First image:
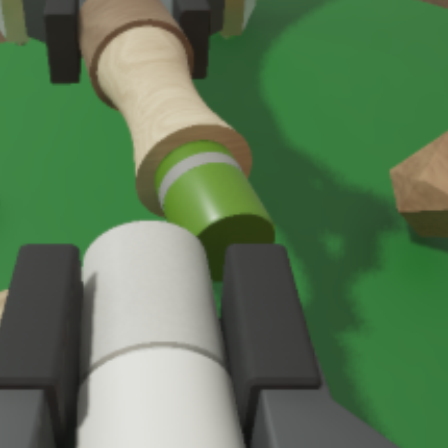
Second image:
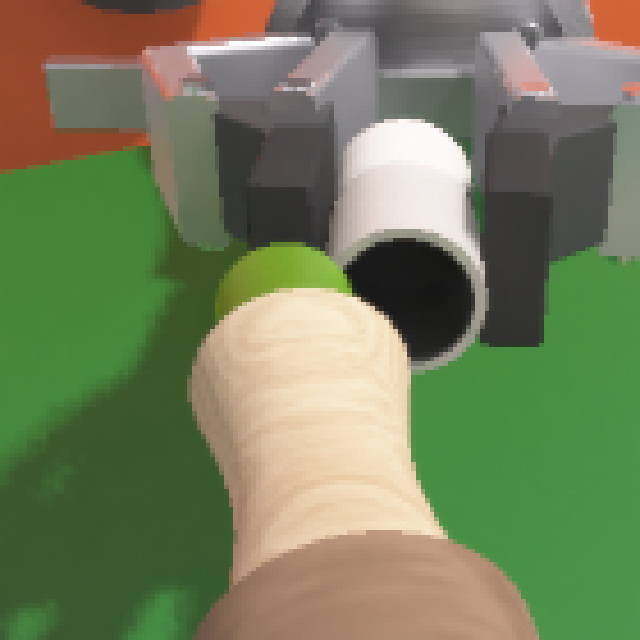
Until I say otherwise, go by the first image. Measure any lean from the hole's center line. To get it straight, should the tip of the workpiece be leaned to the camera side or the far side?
Lean it 2° to the camera side.

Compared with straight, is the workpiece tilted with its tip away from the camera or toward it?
It's tilted with its tip away from the camera.

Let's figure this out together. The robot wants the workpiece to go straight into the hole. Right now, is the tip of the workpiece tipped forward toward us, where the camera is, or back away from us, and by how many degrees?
Back away from us, 2 degrees.

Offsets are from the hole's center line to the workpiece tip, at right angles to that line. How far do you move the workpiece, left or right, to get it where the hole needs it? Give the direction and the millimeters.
14.8 mm left

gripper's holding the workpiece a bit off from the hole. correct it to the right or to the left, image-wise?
to the left

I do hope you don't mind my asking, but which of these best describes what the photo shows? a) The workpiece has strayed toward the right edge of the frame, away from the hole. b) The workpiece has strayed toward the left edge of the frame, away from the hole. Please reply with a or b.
a

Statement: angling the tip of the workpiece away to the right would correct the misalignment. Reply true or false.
false

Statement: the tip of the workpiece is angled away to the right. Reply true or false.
true

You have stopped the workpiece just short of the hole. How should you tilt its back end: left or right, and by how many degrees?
Right, 10°
